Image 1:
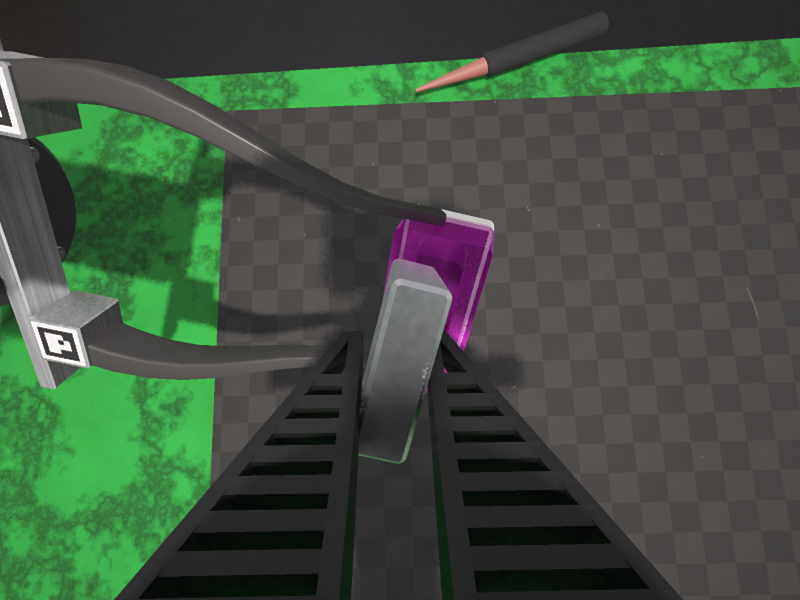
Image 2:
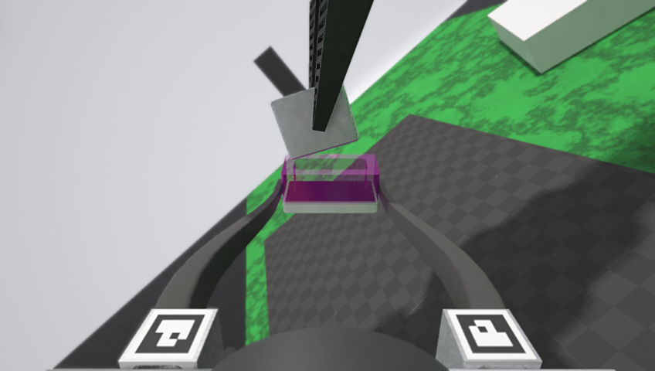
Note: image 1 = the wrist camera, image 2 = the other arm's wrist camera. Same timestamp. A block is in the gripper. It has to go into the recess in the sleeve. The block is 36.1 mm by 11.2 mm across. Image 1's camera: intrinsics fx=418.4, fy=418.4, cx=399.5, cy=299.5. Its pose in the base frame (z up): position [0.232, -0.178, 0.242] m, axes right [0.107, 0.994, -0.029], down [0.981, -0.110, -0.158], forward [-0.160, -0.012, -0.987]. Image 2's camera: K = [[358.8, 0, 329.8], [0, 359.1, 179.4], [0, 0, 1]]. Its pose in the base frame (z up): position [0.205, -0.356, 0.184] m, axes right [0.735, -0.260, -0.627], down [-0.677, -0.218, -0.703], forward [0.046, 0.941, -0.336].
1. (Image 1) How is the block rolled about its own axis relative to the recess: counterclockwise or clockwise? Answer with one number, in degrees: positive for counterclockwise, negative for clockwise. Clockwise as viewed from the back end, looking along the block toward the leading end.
-3.2
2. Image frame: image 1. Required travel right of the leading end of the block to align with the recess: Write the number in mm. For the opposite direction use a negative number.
+6
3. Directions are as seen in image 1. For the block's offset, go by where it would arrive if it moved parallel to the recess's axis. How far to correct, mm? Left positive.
-6 mm
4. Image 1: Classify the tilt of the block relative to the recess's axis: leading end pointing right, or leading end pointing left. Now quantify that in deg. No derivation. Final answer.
left, 7.7°
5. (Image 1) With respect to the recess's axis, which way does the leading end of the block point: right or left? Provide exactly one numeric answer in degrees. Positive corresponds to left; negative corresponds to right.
+7.7
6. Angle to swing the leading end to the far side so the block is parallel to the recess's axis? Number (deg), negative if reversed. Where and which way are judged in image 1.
-18.9
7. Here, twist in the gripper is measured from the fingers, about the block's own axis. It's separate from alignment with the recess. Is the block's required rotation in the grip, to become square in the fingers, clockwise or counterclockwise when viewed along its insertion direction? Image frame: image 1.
Counterclockwise
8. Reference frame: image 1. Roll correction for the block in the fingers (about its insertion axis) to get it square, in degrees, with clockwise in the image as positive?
-14.6°
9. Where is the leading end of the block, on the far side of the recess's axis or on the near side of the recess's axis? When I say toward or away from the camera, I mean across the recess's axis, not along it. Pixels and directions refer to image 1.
near side
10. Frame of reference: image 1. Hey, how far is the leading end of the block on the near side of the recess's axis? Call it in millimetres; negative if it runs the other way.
+2
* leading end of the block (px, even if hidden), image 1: (397, 330)
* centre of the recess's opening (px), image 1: (424, 321)
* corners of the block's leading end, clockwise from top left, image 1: (396, 261), (432, 270), (398, 394), (364, 386)
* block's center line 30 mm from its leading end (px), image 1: (399, 377)
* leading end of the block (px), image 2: (325, 148)
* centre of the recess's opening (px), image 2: (330, 163)
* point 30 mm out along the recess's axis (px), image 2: (330, 109)
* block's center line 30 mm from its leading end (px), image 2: (306, 90)
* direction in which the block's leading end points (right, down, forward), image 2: [0.31, 0.91, 0.29]
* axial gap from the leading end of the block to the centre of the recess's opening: 11 mm
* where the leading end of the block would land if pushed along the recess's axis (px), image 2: (325, 168)
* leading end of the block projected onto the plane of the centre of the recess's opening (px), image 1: (406, 308)
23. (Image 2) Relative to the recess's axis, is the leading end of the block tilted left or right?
right
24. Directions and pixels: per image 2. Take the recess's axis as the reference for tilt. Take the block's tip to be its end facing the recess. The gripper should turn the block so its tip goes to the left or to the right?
So the tip goes to the left.
